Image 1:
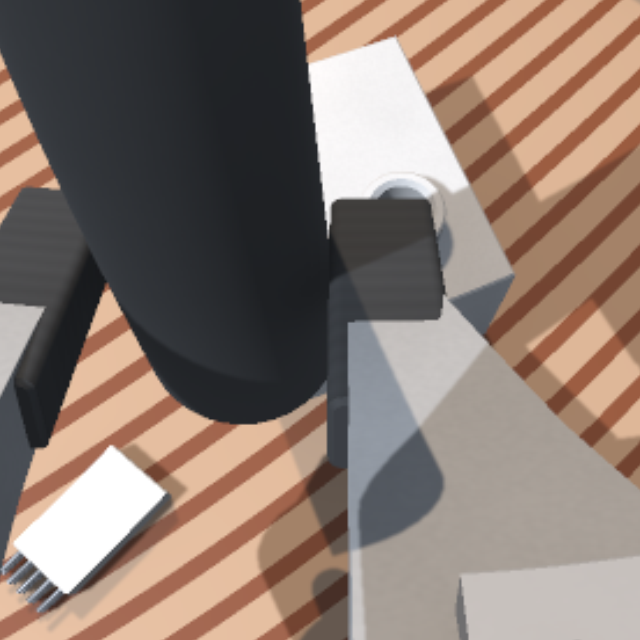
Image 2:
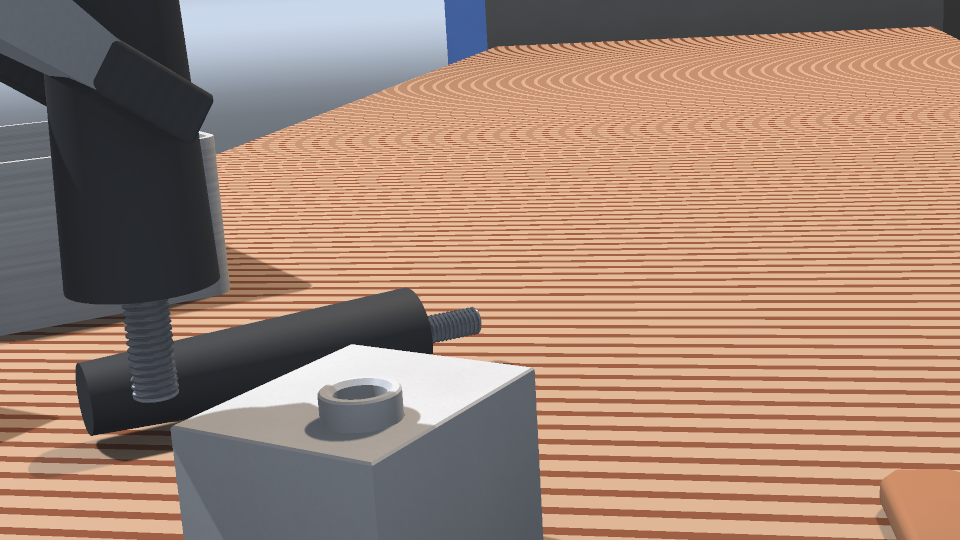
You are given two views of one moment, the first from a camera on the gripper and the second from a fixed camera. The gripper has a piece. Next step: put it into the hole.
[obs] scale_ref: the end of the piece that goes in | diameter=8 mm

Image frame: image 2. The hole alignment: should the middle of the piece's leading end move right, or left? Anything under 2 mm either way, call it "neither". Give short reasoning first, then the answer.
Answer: Lower end at (156, 395), hole at (359, 388)
Gap along the axis ≈ 0.2 mm
Pushed straight in, it lands at (156, 396)
Its miss has a component of 202.9 px left
Scale that way ≈ 6.0 px/mm
Offset = 202.9 / 6.0 = 33.8 mm
Answer: right
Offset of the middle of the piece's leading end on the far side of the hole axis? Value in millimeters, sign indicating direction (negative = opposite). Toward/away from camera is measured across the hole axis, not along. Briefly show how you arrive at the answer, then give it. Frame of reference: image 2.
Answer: Image 2: lower end at (156, 395), hole at (359, 388)
Image 1: lower end at (253, 365), hole at (402, 209)
Let g be the gap along the axis, d the offset away from image 2's camera, and s the offset to the right in image 2
s ≈ -33.8 mm
In image 2 it looks 2.1 mm out along the axis: 0.95 g + 0.31 d + 0.03 s = 2.1
In image 1 it looks -18.1 mm across the axis (right is positive): -0.96 d + 0.29 s = -18.1
Solving: g = 0.5 mm, d = 8.6 mm
Answer: 8.6
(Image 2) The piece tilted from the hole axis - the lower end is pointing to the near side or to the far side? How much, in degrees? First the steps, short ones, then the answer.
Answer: Lower end at (156, 395)
50 mm back along its center line: (121, 101)
If it were straight, that would be at (120, 101)
The difference has a component of 0.2 px to the near side
At about 0.72 px/mm, that's 0.2 / 0.72 = 0.3 mm
Its back end leans asin(0.3 / 50) = 0° that way
Answer: 0°
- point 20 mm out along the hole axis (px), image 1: (410, 155)
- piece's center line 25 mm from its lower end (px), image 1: (238, 321)
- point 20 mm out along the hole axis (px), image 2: (349, 273)
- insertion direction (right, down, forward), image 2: [0.06, 0.97, 0.23]
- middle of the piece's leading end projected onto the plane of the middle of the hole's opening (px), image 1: (253, 366)
